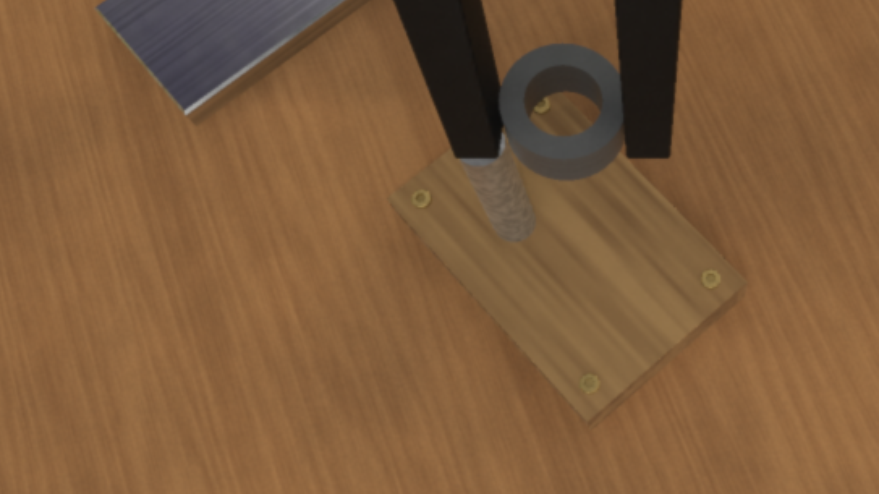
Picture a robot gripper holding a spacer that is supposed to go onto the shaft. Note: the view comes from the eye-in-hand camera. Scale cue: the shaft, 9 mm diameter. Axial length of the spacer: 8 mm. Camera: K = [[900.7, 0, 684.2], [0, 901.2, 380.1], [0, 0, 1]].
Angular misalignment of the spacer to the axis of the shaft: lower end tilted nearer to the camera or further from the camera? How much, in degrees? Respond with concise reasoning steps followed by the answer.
If it were straight, the spacer would be seen about 31° from end-on
It's seen about 28° from end-on
Its tail end leans 31 - 28 = 3° nearer to the camera, so its lower end points further from the camera
Final answer: further, 3°
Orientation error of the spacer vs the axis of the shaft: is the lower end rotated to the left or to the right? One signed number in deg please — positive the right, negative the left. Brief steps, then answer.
Lower end at x=566, y=125
10 mm back along its center line: x=562, y=94
If it were straight, that would be at x=558, y=92
The difference has a component of 3.2 px to the right
At about 6.29 px/mm, that's 3.2 / 6.29 = 0.5 mm
Its tail end leans asin(0.5 / 10) = 3° that way, so its lower end points to the left
Final answer: -3
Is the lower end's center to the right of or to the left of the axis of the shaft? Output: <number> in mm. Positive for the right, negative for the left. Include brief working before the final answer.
Lower end at x=566, y=125, shaft at x=479, y=143
Gap along the axis ≈ 6.3 mm
Pushed straight on, it lands at x=571, y=143
Its miss has a component of 86.2 px to the right
Scale that way ≈ 5.69 px/mm
Offset = 86.2 / 5.69 = 15.1 mm
Final answer: +15.1
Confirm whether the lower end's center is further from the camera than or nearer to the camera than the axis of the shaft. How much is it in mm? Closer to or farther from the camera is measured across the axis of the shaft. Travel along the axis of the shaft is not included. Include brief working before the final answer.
Lower end at x=566, y=125, shaft at x=479, y=143
Gap along the axis ≈ 6.3 mm
Pushed straight on, it lands at x=571, y=143
Its miss has a component of 28.4 px nearer to the camera
Scale that way ≈ 5.12 px/mm
Offset = 28.4 / 5.12 = 5.5 mm
Final answer: nearer, 5.5 mm
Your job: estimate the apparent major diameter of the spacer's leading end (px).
121 px
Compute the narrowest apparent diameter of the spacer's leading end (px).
110 px
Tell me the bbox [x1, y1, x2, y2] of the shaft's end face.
[454, 120, 505, 166]
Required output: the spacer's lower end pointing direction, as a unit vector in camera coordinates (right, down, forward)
[-0.07, 0.21, 0.97]
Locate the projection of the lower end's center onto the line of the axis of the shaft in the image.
x=471, y=124
